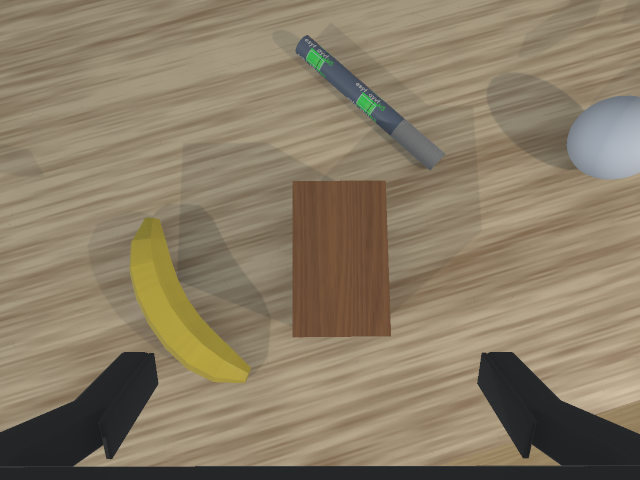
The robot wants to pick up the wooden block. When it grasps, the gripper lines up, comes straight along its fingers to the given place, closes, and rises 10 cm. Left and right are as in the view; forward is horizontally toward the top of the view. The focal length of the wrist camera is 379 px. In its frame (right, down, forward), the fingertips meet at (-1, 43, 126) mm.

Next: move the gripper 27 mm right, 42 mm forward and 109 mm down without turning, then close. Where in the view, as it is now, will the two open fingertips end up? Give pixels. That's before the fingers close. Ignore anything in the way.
(276, 265) and (445, 265)

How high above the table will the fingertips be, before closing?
42 mm

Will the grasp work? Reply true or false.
true

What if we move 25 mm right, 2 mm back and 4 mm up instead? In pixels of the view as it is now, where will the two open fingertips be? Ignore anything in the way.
(229, 376) and (560, 376)

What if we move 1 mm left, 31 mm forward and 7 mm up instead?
(149, 272) and (477, 272)

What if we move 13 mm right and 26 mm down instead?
(217, 355) and (485, 355)
